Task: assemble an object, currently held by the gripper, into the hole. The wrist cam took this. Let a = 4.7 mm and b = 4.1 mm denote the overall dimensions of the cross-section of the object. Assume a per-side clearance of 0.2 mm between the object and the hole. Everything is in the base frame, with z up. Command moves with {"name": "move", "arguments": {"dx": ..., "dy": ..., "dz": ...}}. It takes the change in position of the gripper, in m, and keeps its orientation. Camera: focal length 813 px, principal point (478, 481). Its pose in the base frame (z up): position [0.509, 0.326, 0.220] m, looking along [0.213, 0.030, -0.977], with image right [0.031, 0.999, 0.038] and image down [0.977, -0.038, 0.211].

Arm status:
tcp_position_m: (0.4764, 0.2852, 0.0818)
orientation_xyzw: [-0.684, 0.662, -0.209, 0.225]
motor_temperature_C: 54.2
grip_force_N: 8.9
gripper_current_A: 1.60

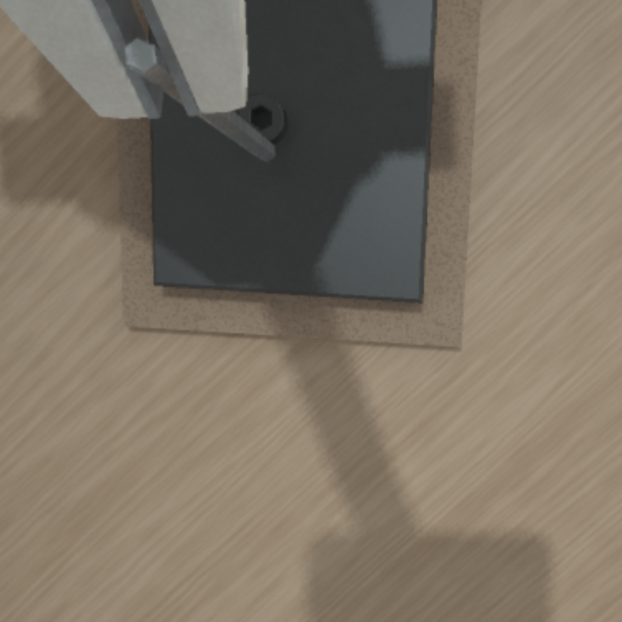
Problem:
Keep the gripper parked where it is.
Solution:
{"name": "move", "arguments": {"dx": 0.0000, "dy": 0.0000, "dz": 0.0000}}
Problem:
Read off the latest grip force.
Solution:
8.9 N
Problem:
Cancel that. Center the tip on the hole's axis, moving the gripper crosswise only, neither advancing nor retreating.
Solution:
{"name": "move", "arguments": {"dx": -0.0078, "dy": -0.0009, "dz": 0.0000}}
